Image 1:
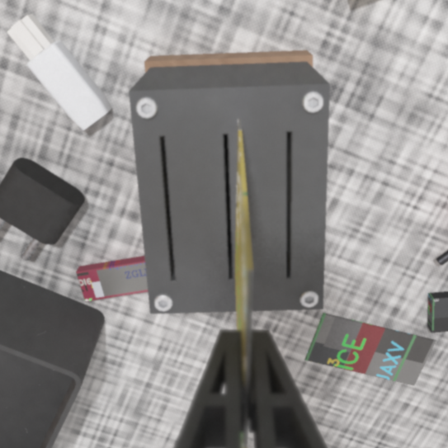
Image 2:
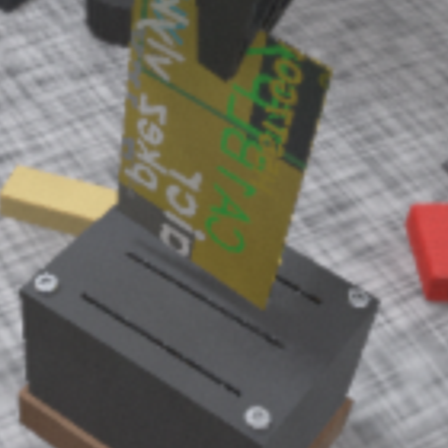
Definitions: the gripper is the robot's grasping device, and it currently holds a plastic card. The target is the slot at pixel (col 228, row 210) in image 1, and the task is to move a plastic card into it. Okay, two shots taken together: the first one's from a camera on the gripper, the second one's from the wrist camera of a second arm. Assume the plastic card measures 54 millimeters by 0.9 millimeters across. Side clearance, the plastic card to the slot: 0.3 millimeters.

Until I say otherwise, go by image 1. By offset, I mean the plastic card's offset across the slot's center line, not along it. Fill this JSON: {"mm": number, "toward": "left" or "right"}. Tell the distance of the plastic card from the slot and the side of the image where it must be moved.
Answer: {"mm": 3.3, "toward": "left"}
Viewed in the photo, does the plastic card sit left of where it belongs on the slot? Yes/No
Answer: No
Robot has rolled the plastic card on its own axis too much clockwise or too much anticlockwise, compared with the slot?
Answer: clockwise
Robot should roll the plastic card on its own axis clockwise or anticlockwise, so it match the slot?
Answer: anticlockwise
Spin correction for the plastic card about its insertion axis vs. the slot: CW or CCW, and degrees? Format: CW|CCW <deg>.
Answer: CCW 3
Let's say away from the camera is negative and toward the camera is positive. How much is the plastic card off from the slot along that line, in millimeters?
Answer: +8.1 mm
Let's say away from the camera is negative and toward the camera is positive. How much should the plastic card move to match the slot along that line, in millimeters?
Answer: -8.1 mm
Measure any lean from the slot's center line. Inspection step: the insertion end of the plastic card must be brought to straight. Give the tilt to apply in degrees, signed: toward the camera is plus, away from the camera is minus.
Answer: -3°
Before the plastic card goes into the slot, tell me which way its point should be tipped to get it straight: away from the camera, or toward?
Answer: Away
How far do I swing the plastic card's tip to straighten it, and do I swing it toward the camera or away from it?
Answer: 3°, away from the camera
